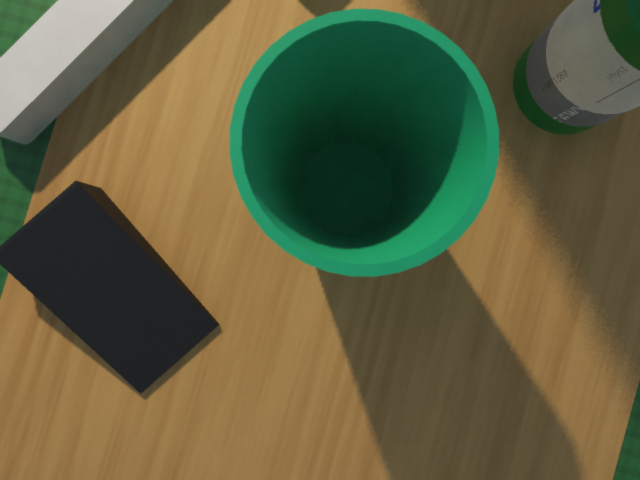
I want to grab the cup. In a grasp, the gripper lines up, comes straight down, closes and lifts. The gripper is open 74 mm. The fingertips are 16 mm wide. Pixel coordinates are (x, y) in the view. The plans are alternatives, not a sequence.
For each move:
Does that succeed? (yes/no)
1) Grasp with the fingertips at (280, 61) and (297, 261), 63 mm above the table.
no
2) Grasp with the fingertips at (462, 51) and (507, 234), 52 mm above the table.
no
